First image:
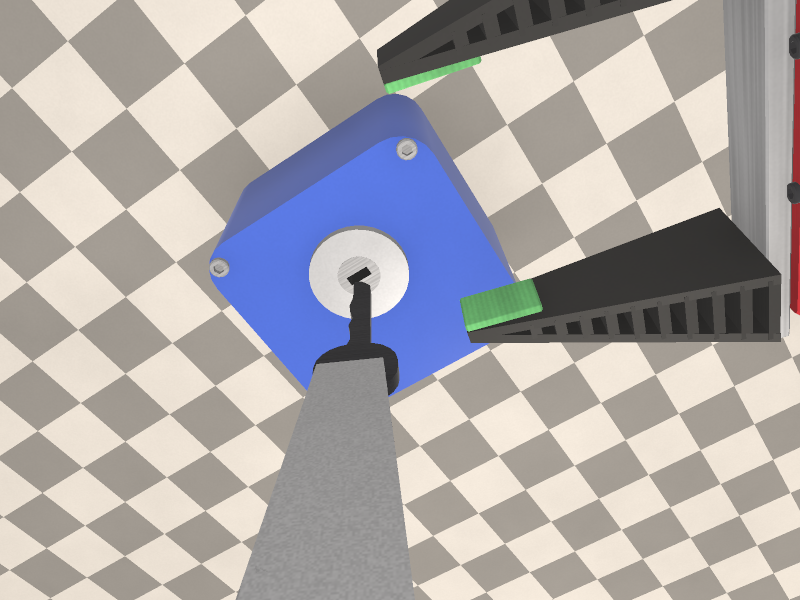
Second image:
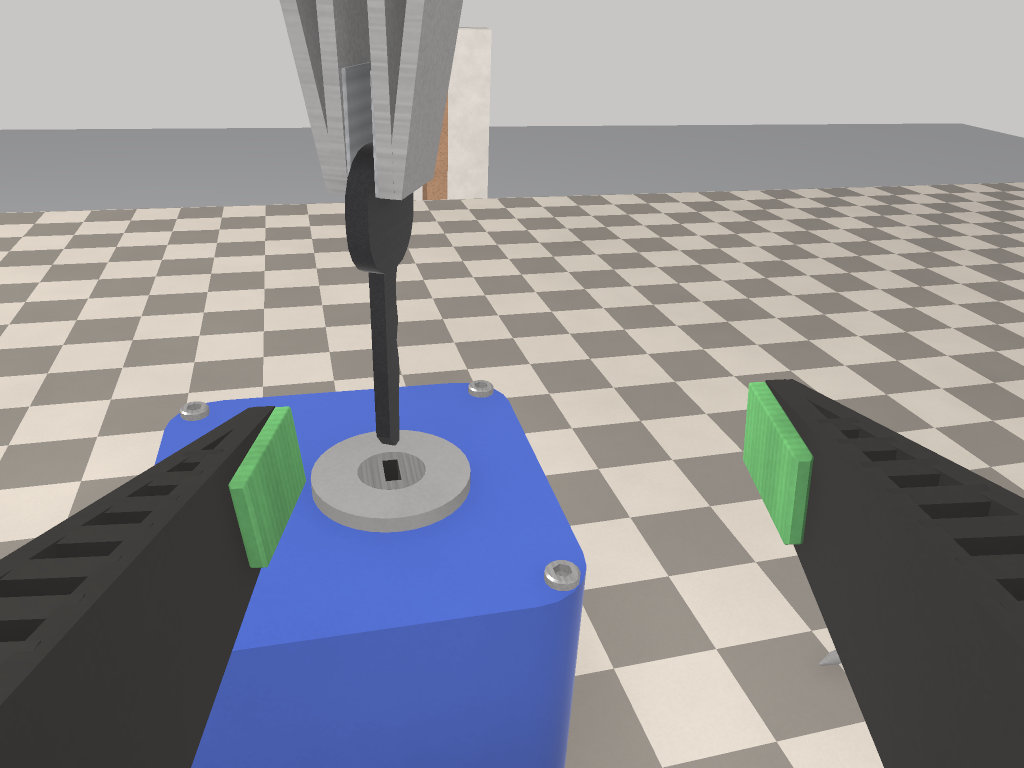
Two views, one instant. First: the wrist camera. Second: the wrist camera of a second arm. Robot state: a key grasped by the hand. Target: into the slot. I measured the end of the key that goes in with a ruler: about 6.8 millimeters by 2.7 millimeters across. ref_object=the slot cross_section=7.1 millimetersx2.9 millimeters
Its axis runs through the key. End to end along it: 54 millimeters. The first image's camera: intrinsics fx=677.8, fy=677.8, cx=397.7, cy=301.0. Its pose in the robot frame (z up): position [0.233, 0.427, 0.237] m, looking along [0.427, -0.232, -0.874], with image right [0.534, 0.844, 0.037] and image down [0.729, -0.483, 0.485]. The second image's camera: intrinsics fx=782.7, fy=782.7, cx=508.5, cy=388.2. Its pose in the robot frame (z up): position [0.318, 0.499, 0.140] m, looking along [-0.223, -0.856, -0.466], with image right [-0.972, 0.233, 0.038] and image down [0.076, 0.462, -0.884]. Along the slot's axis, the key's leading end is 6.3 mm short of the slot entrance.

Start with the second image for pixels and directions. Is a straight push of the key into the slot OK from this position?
Not yet. Turn the key 27° counterclockwise, as seen from its tail end. Then push it straight in.
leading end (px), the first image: [358, 285]
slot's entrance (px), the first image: [359, 276]
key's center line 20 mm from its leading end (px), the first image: [357, 320]
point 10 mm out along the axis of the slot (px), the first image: [358, 291]
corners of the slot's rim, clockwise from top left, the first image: [346, 278], [366, 266], [371, 273], [352, 285]
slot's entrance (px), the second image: [391, 470]
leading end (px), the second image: [390, 441]
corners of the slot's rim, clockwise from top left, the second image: [382, 460], [397, 459], [401, 479], [385, 481]
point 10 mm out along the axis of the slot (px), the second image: [389, 424]
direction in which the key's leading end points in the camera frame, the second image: [-0.04, 0.88, 0.47]
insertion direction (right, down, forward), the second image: [-0.04, 0.88, 0.47]
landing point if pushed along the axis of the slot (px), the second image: [391, 470]
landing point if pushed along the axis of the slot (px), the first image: [359, 275]
